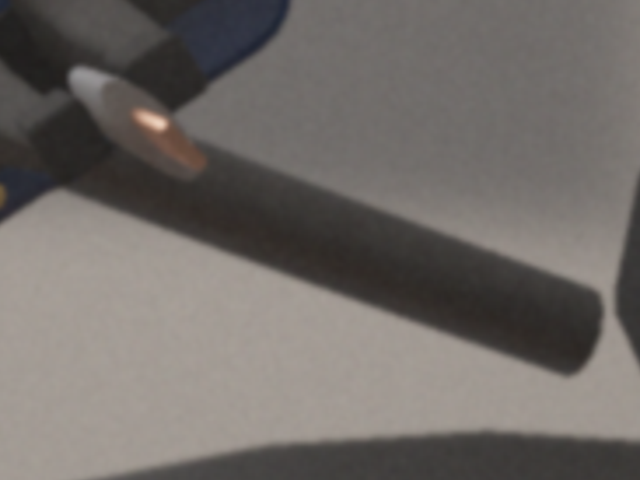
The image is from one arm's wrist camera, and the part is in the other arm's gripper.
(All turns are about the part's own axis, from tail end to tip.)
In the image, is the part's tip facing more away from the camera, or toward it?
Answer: toward
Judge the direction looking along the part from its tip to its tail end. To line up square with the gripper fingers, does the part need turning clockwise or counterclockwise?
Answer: clockwise
